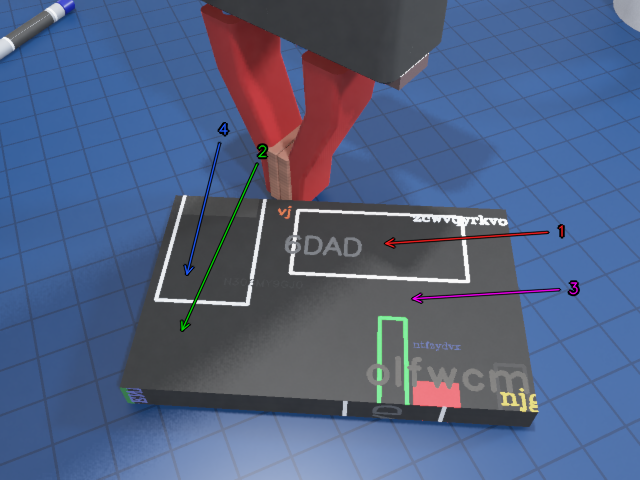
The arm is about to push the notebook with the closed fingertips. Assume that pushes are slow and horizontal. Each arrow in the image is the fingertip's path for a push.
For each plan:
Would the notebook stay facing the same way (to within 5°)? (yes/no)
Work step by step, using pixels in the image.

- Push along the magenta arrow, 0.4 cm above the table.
Center of mass: (332, 298)
Path: (559, 289) to (413, 298)
Looking along the push, its line passes 0.1 cm left of the center of mass.
That leaves almost no lever to turn it.
Answer: yes
